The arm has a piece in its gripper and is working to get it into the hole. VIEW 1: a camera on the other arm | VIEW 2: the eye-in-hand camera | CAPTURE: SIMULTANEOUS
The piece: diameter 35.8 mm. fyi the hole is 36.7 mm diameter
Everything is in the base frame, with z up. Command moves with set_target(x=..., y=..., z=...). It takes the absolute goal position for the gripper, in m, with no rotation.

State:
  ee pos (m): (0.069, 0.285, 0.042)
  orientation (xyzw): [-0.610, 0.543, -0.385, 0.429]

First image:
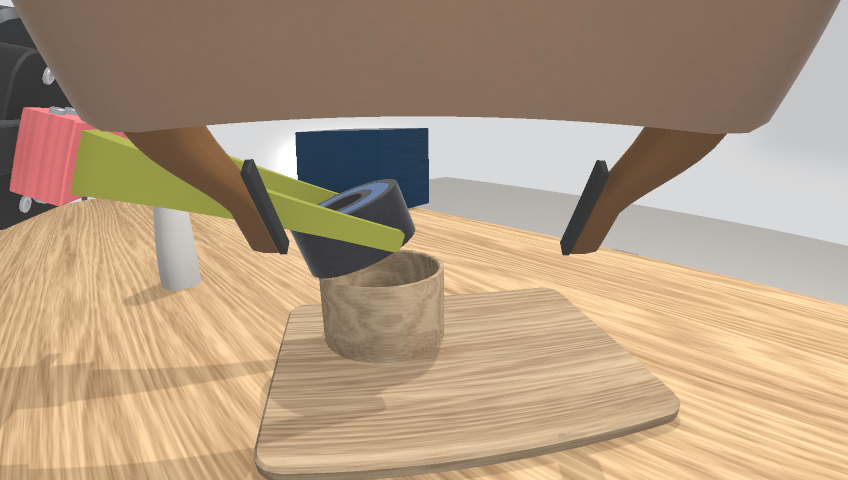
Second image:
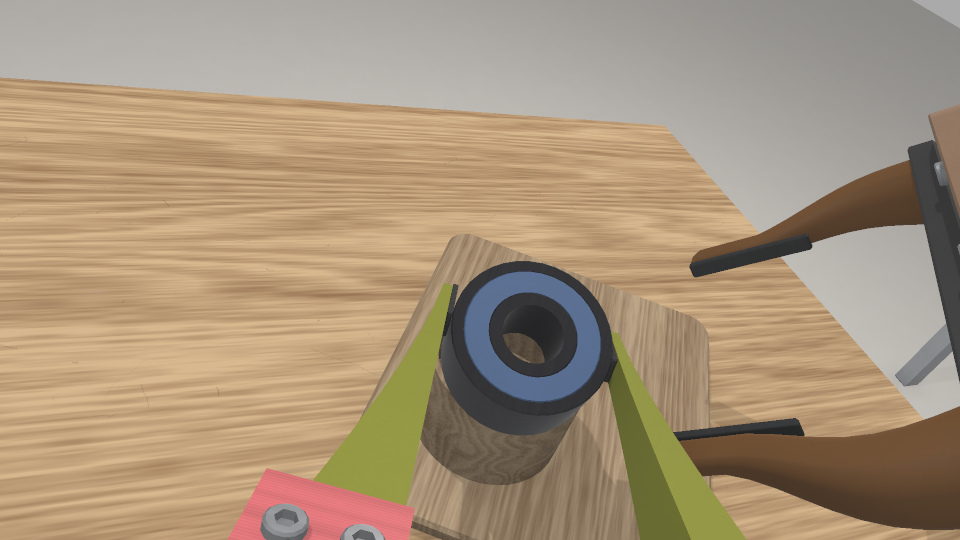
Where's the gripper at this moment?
(0.069, 0.285, 0.042)

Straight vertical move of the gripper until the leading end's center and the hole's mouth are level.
set_target(x=0.069, y=0.285, z=0.036)

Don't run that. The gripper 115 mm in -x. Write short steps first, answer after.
Now at (0.069, 0.285, 0.042)
Move by (-0.115, 0.000, 0.000)
x: 0.069 - 0.115 = -0.046
y: 0.285 + 0.000 = 0.285
z: 0.042 + 0.000 = 0.042
Final answer: set_target(x=-0.046, y=0.285, z=0.042)
